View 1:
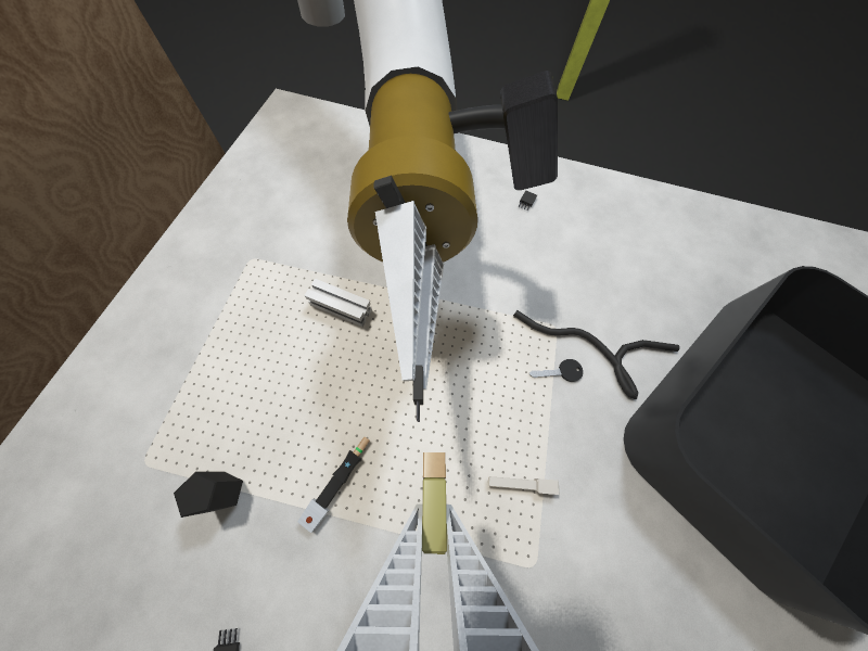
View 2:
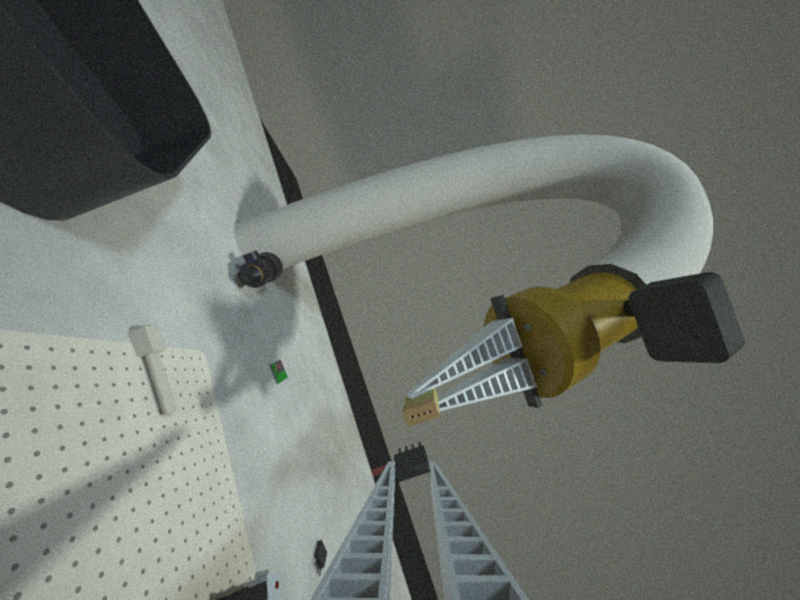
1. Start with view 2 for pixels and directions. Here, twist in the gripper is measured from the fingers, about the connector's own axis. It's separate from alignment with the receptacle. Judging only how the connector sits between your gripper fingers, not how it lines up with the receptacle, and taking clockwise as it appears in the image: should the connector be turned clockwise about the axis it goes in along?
Yes

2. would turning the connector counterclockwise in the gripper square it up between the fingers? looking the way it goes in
no

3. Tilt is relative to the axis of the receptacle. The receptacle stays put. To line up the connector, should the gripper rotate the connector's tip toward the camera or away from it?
Rotate the tip 3° toward the camera.

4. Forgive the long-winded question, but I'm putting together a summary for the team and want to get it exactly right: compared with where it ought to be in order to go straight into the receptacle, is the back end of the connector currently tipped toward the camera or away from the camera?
Toward

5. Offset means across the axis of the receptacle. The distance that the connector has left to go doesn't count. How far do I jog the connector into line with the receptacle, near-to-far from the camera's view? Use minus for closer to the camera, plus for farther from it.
-10.3 mm

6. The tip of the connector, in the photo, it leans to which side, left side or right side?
left

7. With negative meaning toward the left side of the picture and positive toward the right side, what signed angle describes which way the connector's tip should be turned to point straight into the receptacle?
+7°

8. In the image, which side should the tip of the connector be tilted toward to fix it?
Right

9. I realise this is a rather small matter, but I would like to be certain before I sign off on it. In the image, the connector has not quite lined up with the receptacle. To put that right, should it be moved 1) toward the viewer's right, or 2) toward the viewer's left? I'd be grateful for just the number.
1

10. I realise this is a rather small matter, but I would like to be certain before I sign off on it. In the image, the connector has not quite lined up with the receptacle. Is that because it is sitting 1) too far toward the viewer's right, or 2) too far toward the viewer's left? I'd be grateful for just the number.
2
